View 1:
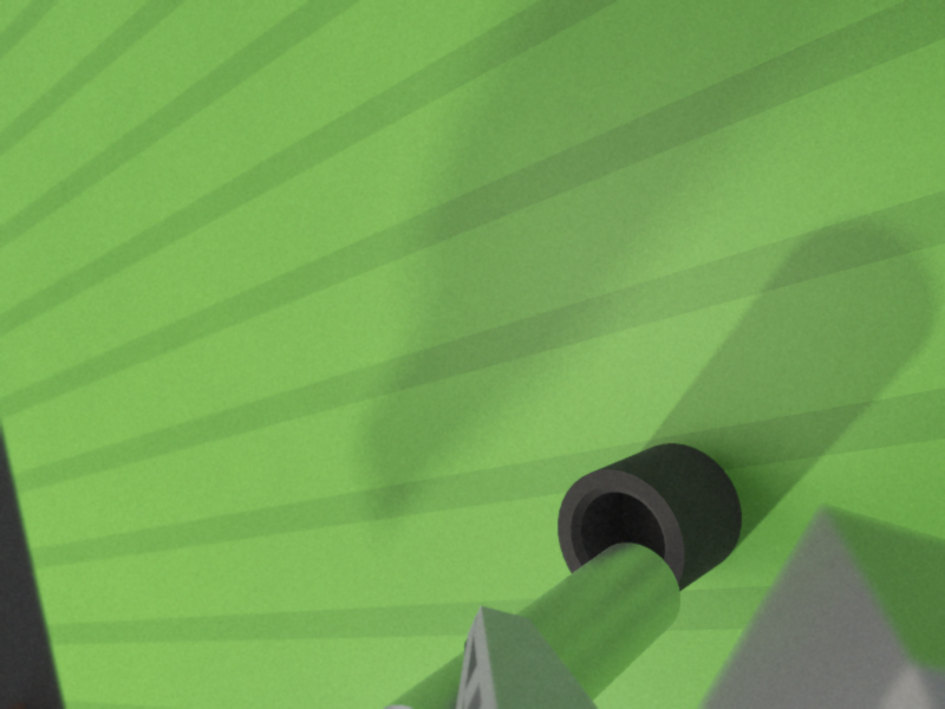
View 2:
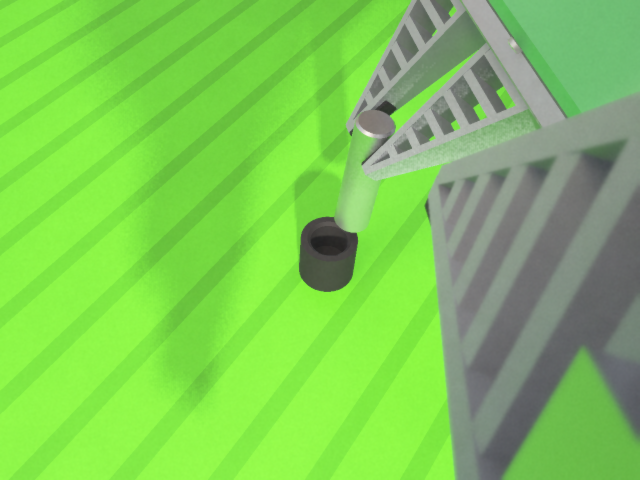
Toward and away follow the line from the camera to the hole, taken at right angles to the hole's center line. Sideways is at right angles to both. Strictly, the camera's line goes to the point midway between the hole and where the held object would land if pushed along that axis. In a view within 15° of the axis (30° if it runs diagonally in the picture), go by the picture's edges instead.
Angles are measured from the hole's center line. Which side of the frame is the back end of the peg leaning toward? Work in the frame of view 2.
Right
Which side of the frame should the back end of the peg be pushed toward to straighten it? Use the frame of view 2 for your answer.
Left
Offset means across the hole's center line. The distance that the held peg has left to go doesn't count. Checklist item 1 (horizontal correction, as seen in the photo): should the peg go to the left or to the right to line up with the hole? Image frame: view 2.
Left
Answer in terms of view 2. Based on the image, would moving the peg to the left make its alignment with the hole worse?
No
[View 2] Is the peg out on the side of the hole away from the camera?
Yes
